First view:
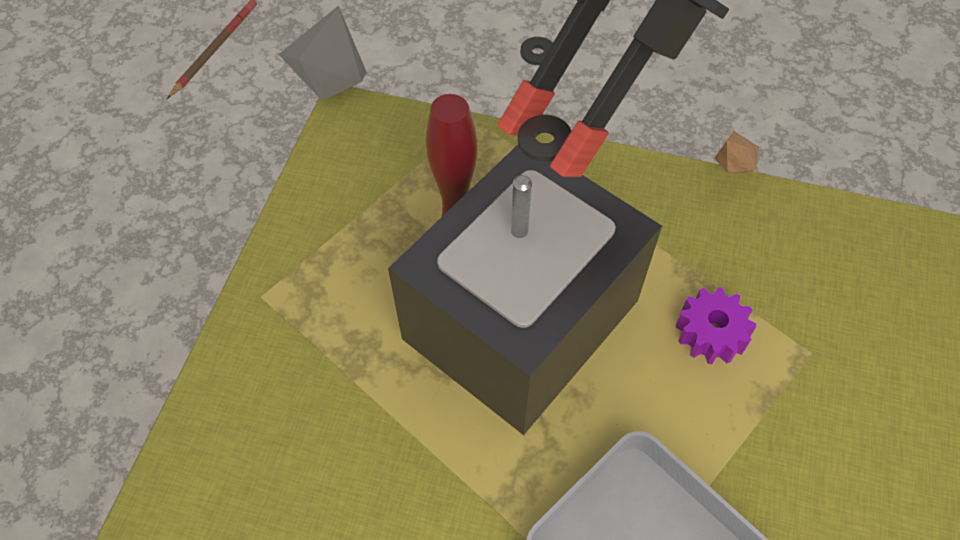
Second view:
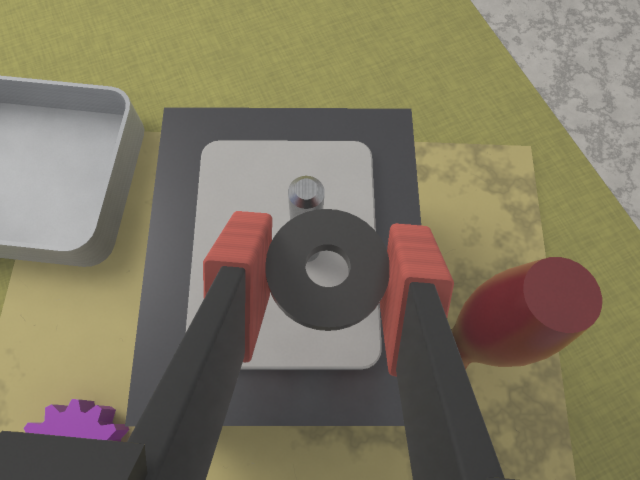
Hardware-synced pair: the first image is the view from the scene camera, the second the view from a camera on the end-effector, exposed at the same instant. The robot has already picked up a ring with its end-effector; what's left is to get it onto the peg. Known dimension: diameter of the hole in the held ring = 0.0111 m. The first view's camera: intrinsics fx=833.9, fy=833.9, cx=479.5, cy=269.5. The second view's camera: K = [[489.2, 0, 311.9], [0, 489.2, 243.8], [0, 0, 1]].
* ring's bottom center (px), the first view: x=544, y=140
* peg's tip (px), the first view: x=522, y=180
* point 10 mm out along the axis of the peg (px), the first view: x=523, y=169
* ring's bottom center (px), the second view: x=326, y=271
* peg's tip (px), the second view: x=306, y=188
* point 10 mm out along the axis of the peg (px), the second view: x=306, y=171
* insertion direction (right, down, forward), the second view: [-0.01, 0.35, 0.94]
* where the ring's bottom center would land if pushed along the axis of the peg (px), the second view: x=325, y=277
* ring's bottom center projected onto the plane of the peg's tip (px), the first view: x=544, y=147
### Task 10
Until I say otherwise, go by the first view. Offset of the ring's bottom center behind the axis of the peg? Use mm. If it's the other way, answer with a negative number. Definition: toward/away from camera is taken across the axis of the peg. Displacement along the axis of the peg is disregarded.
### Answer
24.5
